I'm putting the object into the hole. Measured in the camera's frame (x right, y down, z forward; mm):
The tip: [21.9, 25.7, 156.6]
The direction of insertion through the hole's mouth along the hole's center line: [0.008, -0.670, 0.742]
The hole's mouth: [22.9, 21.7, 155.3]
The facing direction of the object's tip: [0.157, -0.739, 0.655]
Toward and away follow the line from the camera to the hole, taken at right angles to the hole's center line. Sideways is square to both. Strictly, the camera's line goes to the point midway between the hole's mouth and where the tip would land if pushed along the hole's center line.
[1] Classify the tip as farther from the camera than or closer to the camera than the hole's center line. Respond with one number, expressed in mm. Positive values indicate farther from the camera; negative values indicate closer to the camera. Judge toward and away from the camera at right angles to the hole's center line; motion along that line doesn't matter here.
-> 4
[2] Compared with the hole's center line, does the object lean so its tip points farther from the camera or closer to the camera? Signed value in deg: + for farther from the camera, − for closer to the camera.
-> -5
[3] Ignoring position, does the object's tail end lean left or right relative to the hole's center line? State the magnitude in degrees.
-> Left, 10 deg
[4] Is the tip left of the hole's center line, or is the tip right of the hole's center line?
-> Left
